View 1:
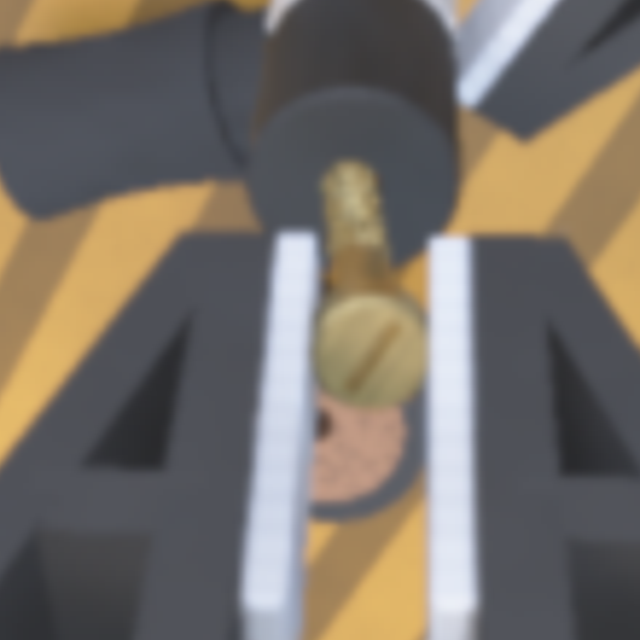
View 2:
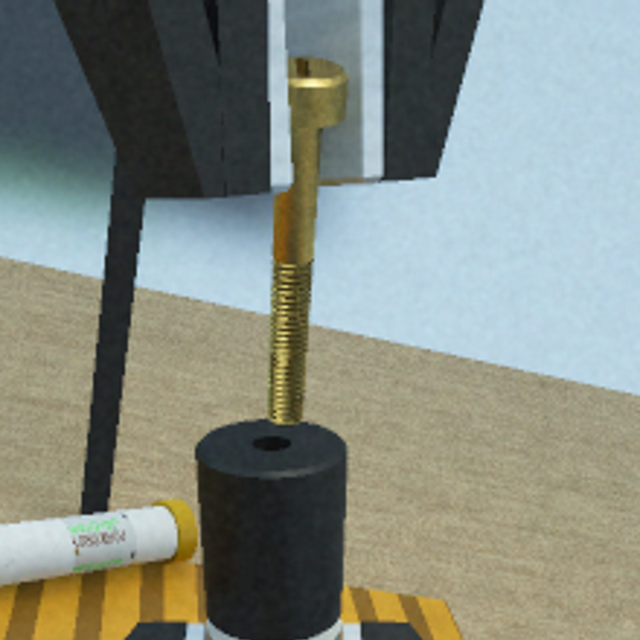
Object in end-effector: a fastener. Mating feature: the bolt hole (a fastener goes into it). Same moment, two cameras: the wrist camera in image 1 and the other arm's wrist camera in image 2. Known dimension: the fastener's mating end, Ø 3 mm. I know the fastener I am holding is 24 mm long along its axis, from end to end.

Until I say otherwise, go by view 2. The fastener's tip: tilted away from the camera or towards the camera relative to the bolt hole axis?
Away
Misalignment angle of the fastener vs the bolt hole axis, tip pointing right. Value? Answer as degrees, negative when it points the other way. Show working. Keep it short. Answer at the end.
Tip at (284, 417)
20 mm back along its center line: (299, 135)
If it were straight, that would be at (283, 121)
The difference has a component of 14.5 px right
At about 15.27 px/mm, that's 14.5 / 15.27 = 0.9 mm
Its tail end leans asin(0.9 / 20) = 3° that way, so its tip points left
=> -3
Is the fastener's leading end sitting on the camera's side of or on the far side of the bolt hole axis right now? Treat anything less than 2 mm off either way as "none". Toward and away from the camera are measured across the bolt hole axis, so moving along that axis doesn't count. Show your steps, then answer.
View 2: tip at (284, 417), bolt hole at (271, 443)
View 1: tip at (349, 185), bolt hole at (353, 188)
Let g be the gap along the axis, d the offset away from view 2's camera, and s the offset to the right in view 2
s ≈ 1.1 mm
In view 2 it looks 2.0 mm out along the axis: 0.94 g + 0.35 d = 2.0
In view 1 it looks -0.2 mm out along the axis: 0.51 g + 0.74 d - 0.44 s = -0.2
Solving: g = 2.7 mm, d = -1.5 mm
=> none
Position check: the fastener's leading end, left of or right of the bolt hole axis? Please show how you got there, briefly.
Tip at (284, 417), bolt hole at (271, 443)
Gap along the axis ≈ 2.7 mm
Pushed straight in, it lands at (285, 449)
Its miss has a component of 13.3 px right
Scale that way ≈ 12.03 px/mm
Offset = 13.3 / 12.03 = 1.1 mm
=> Right
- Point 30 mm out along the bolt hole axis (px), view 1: (331, 528)
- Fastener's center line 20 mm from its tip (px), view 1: (368, 325)
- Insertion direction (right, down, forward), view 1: [0.01, -0.61, 0.79]
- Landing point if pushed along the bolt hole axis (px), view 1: (351, 161)
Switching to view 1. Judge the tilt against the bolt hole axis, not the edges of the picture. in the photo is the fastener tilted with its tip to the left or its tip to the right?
left
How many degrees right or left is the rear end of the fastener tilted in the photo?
4° right.
